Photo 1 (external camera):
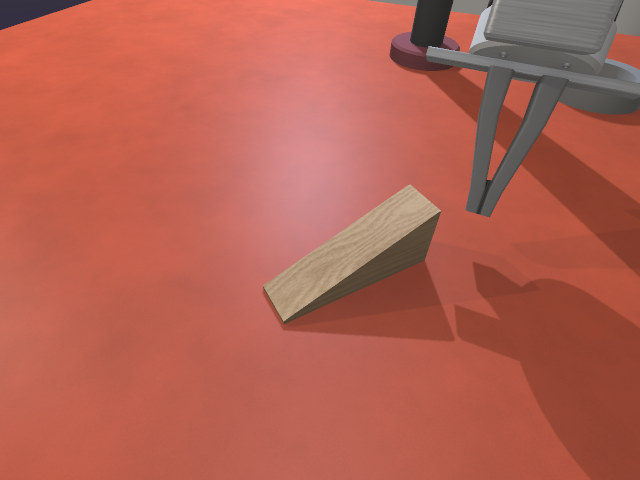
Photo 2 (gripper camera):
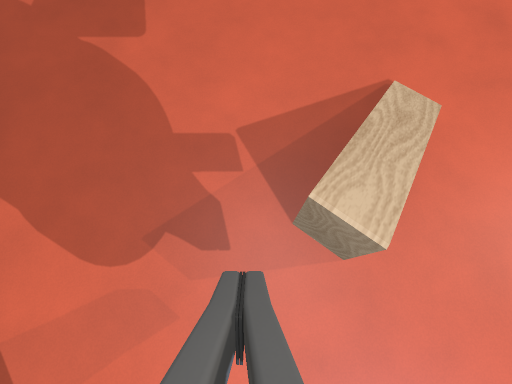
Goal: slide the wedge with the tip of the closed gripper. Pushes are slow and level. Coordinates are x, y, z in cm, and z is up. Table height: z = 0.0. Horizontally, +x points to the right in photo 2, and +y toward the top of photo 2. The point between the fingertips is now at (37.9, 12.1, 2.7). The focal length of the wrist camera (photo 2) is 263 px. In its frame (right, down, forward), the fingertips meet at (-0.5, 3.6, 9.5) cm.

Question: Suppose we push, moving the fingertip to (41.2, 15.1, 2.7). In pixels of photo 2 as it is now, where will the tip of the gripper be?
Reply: (327, 210)

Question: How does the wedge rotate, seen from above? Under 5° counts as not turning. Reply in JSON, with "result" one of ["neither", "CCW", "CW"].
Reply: {"result": "neither"}

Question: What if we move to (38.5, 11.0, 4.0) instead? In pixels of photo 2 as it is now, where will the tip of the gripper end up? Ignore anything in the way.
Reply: (262, 331)
